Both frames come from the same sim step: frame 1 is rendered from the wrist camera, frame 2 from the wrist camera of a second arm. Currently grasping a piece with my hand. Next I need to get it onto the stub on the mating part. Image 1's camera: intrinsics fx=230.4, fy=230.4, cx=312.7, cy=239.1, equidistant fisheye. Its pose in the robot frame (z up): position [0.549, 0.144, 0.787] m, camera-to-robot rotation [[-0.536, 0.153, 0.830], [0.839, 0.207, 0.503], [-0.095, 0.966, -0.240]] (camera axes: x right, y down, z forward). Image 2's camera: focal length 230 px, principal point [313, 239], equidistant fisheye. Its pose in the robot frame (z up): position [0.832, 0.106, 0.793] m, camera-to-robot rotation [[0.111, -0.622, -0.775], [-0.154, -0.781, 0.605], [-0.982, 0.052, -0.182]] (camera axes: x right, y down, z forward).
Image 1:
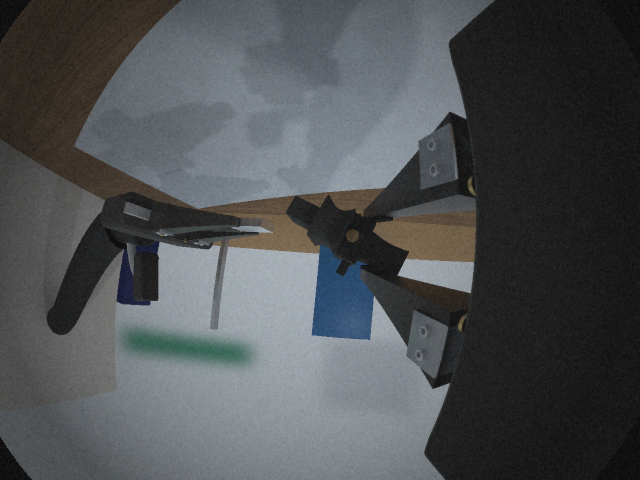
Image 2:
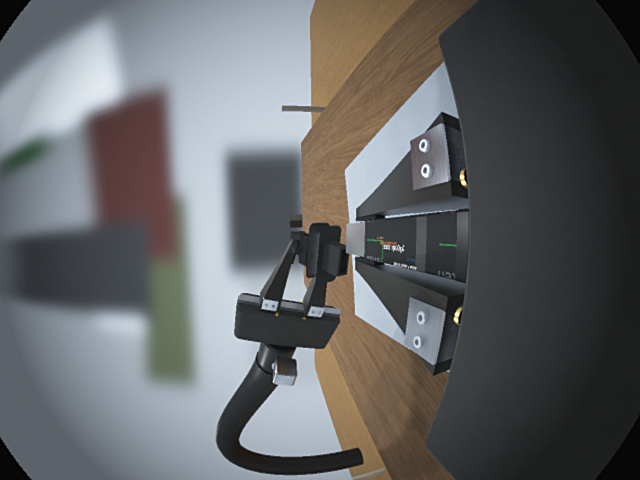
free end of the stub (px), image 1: [267, 225]
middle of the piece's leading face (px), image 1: [294, 209]
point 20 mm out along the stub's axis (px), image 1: [291, 226]
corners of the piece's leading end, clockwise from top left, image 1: [295, 195], [302, 207], [293, 222], [285, 212]
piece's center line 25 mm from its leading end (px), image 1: [328, 227]
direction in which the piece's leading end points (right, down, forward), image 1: [-0.86, -0.47, 0.18]
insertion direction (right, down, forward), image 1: [-0.95, -0.05, 0.32]
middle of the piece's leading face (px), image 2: [343, 261]
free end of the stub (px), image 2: [350, 238]
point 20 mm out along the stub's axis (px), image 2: [341, 237]
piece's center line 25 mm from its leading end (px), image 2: [325, 253]
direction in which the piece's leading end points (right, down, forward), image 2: [0.58, 0.22, -0.78]
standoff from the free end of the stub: 29.8 mm
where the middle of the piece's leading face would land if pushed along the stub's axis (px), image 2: [357, 266]
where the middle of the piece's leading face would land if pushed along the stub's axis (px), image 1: [255, 210]
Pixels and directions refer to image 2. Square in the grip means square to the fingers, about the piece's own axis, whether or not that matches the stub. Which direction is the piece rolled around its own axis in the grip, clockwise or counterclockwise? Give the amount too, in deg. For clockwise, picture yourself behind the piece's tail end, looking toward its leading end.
11 degrees clockwise
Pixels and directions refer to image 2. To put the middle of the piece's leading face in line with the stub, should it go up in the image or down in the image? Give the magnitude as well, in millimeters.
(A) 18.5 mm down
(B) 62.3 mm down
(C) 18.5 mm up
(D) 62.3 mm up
C
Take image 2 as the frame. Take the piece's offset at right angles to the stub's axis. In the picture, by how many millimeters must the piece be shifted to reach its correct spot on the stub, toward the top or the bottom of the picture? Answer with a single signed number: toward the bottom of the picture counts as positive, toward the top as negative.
-18.5 mm
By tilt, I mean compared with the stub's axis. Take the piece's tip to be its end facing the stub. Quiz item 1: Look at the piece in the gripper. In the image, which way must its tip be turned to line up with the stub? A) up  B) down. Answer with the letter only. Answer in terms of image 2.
A
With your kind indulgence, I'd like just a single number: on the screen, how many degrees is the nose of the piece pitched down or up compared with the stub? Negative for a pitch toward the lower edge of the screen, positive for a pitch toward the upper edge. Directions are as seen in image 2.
-6°
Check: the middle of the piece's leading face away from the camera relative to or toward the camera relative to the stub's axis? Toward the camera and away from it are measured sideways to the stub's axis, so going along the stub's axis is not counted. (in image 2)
away
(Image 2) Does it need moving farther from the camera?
No.
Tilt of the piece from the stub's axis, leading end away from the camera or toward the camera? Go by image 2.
away
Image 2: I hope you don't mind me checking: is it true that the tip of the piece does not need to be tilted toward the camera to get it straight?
No
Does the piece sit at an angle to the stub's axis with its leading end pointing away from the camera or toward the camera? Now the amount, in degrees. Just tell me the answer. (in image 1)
5 degrees toward
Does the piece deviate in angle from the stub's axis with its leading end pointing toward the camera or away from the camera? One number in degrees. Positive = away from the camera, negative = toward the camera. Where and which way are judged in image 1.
-5
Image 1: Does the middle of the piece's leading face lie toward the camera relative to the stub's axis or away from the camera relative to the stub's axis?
toward
